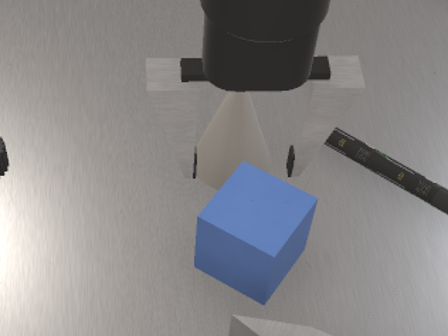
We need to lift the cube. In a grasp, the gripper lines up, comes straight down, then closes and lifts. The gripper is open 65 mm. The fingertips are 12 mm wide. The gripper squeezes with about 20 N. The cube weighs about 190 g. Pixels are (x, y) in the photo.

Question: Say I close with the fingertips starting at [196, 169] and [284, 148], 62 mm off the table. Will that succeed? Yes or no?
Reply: No
